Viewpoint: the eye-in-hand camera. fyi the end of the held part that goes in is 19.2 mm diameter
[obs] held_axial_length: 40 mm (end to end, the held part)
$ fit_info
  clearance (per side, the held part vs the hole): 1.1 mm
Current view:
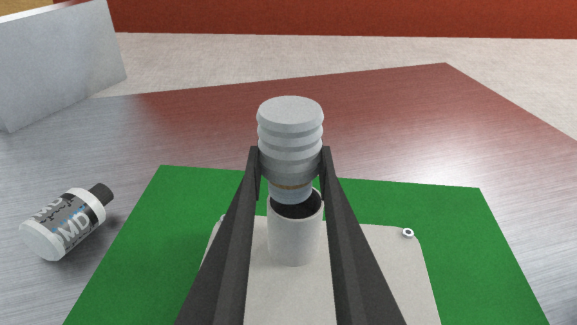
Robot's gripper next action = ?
Tilt the held part's top 2 deg to the near side, pivoting on its bottom. Shift the held part 2.6 mm right. Then slide it straight in.
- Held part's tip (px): (290, 190)
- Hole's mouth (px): (295, 200)
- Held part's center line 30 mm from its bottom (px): (290, 130)
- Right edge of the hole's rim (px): (319, 201)
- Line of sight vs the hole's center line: 47 deg
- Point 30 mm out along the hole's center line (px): (298, 145)
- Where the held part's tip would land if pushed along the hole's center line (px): (289, 200)
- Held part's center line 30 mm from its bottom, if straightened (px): (292, 132)
